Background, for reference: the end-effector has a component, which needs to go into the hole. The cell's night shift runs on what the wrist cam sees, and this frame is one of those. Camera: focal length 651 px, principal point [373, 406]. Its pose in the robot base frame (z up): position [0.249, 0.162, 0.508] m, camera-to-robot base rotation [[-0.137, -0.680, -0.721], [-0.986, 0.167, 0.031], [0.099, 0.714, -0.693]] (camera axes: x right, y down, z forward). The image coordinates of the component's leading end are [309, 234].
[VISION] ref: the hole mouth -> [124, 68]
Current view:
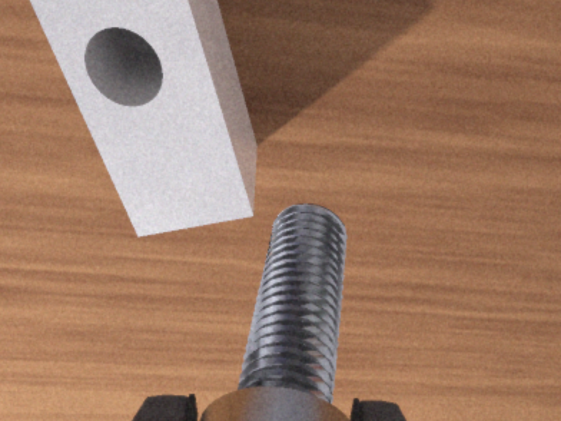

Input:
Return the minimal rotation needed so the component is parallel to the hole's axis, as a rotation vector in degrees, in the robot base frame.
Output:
[8, 4, 0]
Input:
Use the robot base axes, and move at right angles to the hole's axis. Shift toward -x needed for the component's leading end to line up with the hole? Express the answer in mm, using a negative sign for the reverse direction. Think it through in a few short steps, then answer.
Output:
Move to the right ≈ -43.9 mm, along [-0.45, -0.89, 0.00]
Move away from the viewer ≈ -5.4 mm, along [-0.89, 0.45, 0.00]
x: -43.9 × -0.45 + -5.4 × -0.89 = 24.6 mm
So: -24.6
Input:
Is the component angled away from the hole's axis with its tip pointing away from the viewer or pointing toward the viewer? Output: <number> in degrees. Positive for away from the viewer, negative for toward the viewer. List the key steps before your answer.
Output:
Tip at [309, 234]
30 mm back along its center line: [294, 335]
If it were straight, that would be at [315, 324]
The difference has a component of 16.2 px away from the viewer
At about 4.49 px/mm, that's 16.2 / 4.49 = 3.6 mm
Its tail end leans asin(3.6 / 30) = 7° that way, so its tip points toward the viewer
So: -7
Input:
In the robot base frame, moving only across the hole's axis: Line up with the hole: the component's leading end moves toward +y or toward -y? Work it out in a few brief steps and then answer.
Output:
Move to the right ≈ -43.9 mm, along [-0.45, -0.89, 0.00]
Move away from the viewer ≈ -5.4 mm, along [-0.89, 0.45, 0.00]
y: -43.9 × -0.89 + -5.4 × 0.45 = 36.6 mm
So: +y
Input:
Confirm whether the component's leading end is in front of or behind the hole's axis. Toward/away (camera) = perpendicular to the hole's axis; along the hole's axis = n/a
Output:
behind
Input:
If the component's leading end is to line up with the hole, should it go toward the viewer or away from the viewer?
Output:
toward
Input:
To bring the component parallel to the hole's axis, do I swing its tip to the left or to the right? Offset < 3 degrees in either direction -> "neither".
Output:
left
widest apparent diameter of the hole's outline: 87 px
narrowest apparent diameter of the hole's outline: 69 px
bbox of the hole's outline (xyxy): [84, 27, 162, 106]
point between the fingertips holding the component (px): [275, 405]
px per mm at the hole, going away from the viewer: 4.5
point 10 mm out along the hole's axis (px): [116, 84]
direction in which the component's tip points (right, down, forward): [0.03, -0.77, 0.63]
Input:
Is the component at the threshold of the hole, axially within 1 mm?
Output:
no
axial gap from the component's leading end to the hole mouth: 43.6 mm
